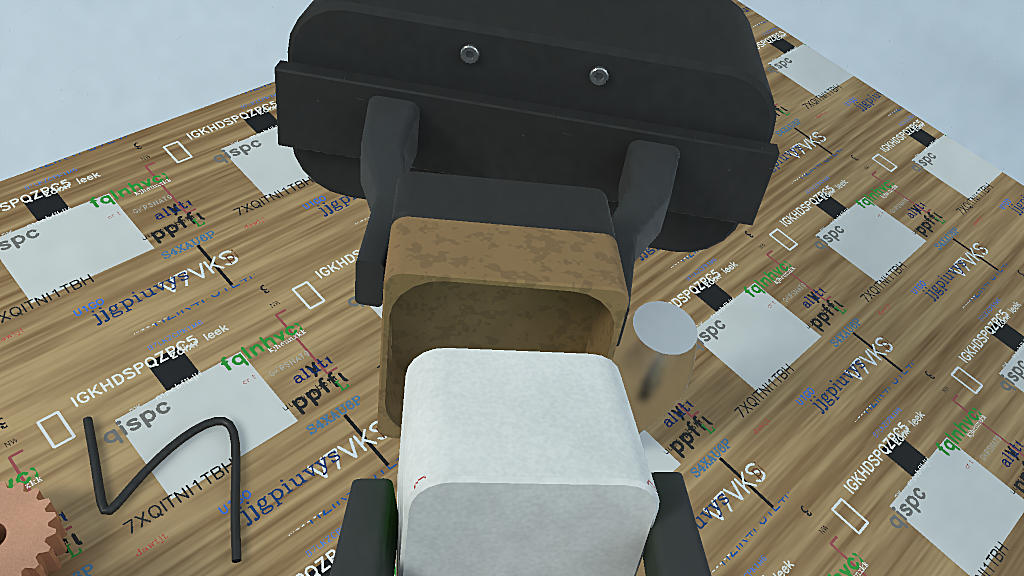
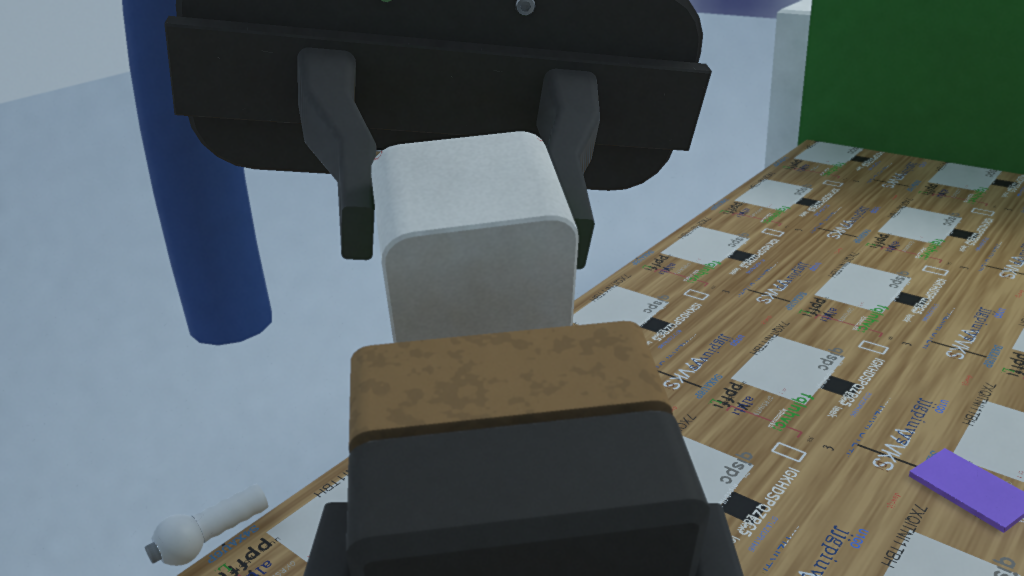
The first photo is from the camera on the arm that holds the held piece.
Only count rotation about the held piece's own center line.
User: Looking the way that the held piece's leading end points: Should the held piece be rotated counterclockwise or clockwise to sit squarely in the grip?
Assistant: Counterclockwise
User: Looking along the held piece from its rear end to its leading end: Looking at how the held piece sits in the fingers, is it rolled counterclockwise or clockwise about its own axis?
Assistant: Clockwise
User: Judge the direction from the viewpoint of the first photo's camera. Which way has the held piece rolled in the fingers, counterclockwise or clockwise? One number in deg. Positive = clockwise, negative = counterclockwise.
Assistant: 9
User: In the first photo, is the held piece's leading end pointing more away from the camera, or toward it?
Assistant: Away
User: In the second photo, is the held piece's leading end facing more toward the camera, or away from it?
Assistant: Toward
